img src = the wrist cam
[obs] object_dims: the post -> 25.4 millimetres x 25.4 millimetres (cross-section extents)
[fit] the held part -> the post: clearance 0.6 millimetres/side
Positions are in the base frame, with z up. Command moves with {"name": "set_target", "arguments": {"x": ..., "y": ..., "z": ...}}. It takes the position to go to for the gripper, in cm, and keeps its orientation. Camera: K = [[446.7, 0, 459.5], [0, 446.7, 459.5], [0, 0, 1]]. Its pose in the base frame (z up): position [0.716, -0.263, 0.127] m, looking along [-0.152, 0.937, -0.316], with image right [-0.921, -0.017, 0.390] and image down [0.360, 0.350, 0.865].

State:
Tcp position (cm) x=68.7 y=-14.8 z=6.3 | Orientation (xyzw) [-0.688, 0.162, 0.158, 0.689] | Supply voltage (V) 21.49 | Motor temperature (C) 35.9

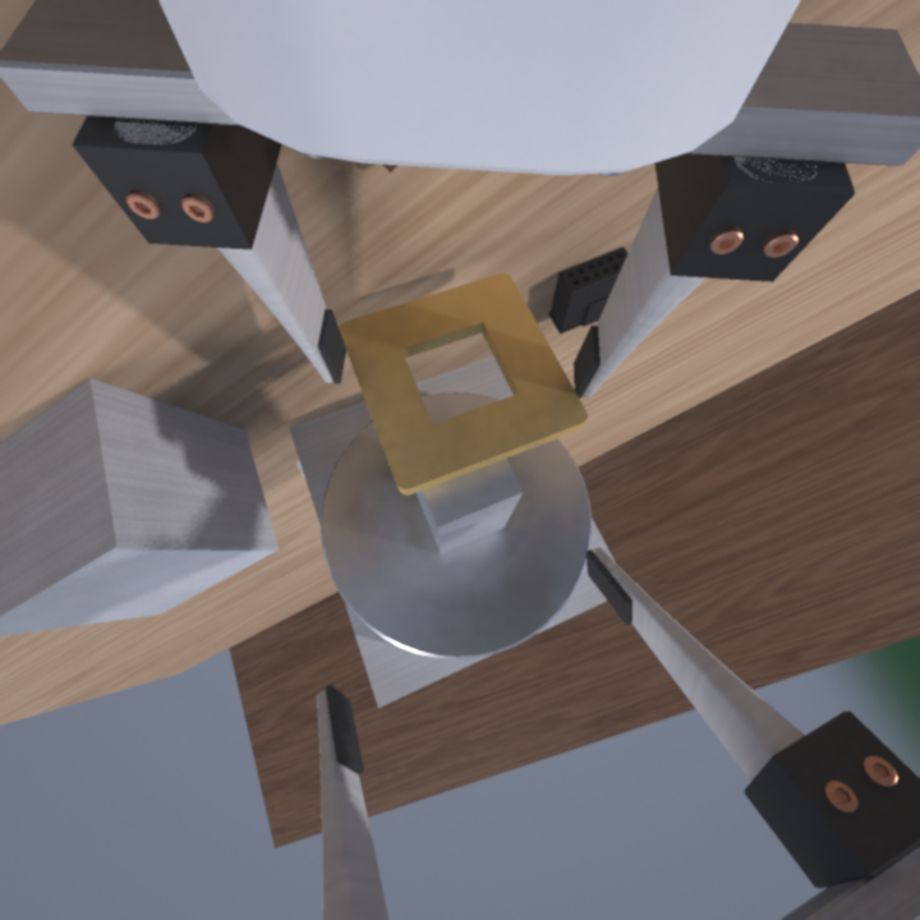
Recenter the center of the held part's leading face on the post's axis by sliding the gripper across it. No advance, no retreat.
{"name": "set_target", "arguments": {"x": 69.7, "y": -14.8, "z": 9.0}}
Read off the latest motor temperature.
35.9 C
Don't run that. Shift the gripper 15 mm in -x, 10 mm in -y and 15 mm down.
{"name": "set_target", "arguments": {"x": 67.2, "y": -15.8, "z": 4.8}}
